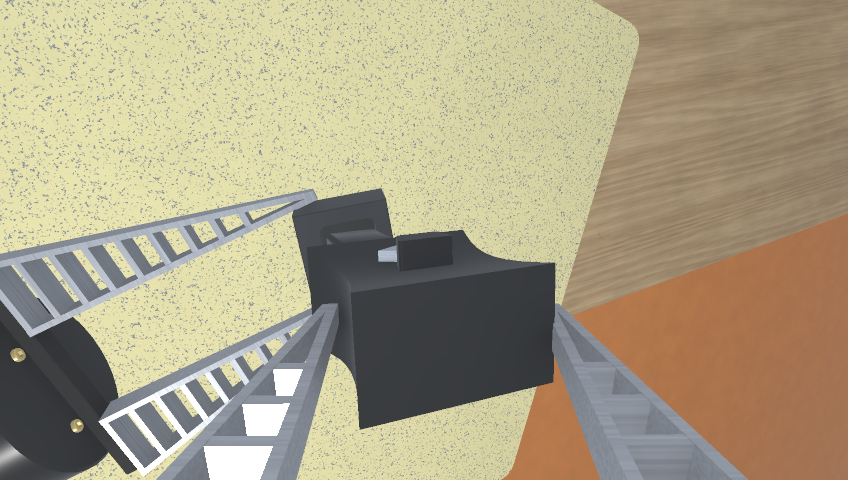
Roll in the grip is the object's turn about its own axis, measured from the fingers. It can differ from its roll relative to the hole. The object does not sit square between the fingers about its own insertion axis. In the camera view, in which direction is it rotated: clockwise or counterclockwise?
Counterclockwise
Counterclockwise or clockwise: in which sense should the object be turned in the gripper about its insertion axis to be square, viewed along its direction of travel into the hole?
Clockwise
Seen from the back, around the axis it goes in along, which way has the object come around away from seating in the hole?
Clockwise
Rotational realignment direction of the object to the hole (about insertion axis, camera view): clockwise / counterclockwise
counterclockwise
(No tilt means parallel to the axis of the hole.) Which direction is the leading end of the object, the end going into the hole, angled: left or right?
left
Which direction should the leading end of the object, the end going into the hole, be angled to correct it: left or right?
right
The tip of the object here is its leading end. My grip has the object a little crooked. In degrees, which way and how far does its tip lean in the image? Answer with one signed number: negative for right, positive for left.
13°
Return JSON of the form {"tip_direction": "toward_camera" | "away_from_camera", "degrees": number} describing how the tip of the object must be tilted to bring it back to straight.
{"tip_direction": "toward_camera", "degrees": 5}
